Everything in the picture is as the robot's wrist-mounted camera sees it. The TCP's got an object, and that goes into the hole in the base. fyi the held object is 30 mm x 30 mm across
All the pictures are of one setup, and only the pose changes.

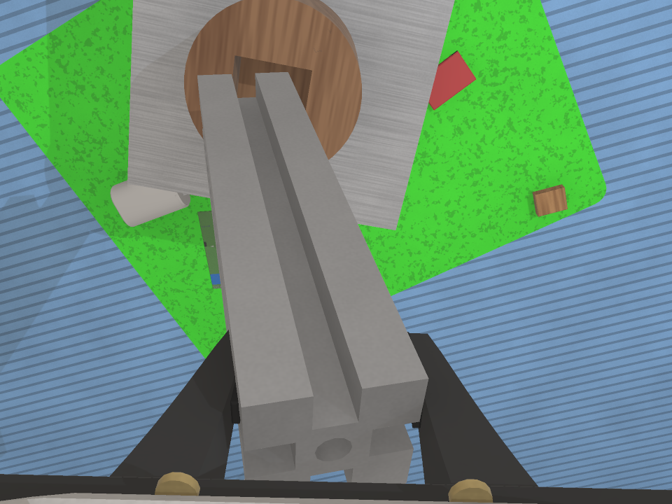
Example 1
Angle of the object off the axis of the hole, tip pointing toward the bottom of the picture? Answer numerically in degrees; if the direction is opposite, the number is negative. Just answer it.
-11

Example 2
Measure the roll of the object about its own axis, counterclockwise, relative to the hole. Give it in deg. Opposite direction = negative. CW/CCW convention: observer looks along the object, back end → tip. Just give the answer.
9

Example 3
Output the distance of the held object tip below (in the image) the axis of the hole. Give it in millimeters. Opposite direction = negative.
-2.5

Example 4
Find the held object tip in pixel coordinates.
(245, 115)

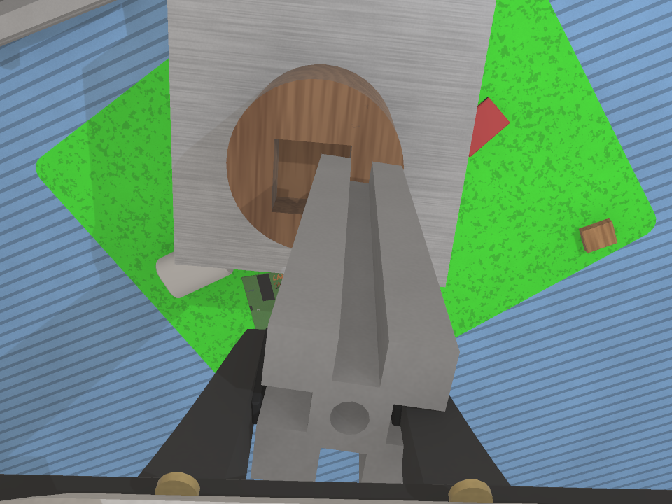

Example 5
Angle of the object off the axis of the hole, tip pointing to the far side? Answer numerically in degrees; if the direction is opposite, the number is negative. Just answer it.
3

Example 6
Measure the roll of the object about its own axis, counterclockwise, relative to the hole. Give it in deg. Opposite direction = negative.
-3

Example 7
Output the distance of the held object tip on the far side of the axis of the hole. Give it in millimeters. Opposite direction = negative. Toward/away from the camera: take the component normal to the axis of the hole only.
1.5

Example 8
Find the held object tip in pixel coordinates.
(355, 198)

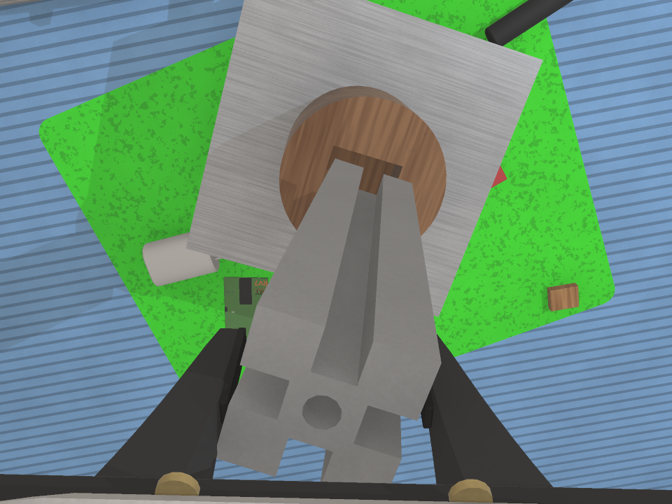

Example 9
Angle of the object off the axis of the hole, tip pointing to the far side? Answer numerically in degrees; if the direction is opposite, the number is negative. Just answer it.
4

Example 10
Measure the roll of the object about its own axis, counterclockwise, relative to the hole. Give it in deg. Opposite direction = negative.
0

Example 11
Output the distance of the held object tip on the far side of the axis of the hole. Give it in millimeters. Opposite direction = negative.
-0.1

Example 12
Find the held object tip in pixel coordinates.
(361, 208)
